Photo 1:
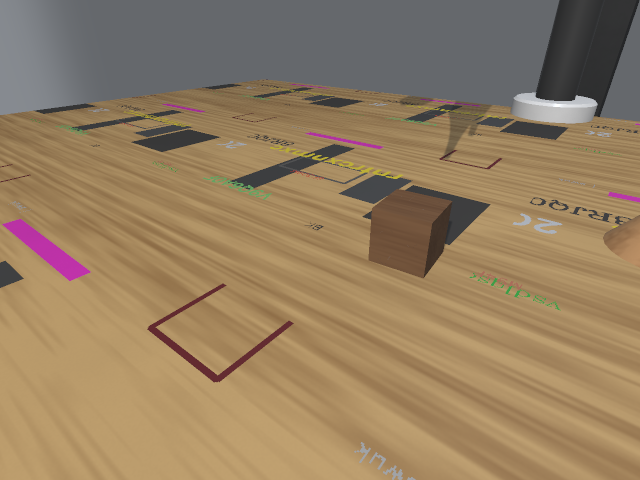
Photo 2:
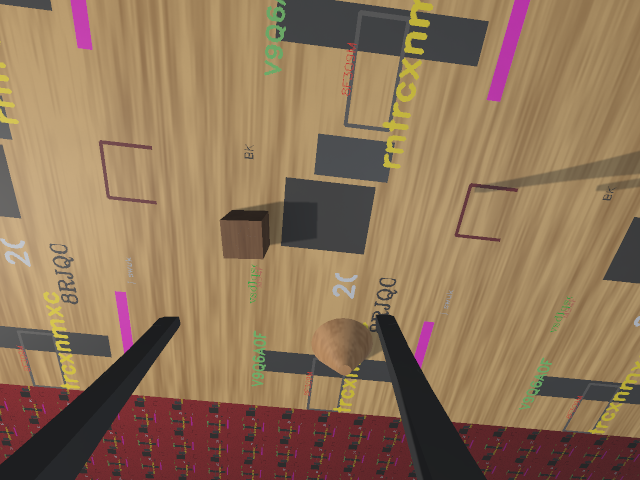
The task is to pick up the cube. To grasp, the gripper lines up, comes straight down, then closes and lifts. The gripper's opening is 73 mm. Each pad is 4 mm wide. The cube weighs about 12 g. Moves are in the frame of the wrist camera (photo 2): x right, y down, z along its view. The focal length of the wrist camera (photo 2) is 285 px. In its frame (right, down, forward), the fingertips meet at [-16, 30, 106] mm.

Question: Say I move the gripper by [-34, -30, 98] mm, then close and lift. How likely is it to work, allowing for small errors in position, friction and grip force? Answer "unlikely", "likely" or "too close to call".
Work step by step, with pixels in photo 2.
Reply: Open fingertips: [199, 240] and [301, 239]
Their height above the table: 15 mm
Way in: clear.
The fingers overlap it by 12 mm from their tips.
Width at the pads: 27 mm
Once gripped, the pads press on it head-on.
Weight: about 12 g
Center of mass: [246, 233], 4 mm horizontally from the middle of where it's gripped
The pads can hold that.
Answer: likely

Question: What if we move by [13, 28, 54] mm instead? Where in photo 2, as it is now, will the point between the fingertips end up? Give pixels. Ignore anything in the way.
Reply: [315, 342]

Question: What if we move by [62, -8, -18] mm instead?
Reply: [470, 310]
